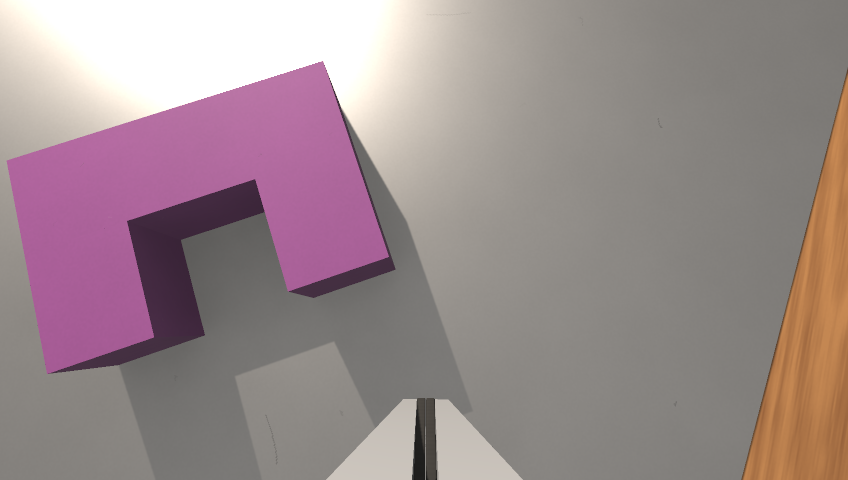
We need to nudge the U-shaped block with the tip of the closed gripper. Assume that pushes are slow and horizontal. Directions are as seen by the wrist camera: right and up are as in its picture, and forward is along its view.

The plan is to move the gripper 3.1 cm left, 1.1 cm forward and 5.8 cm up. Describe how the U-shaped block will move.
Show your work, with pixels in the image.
The push goes from (425, 413) to (308, 184).
In the image, it goes mostly up.
The center of mass is at (213, 208). Projected to the push's height, it's at (203, 202).
The push's line passes right of the center of mass.
Pushing up, right of the center of mass, turns it counterclockwise.
Answer: It slides, and turns counterclockwise by about 25° (seen from above).
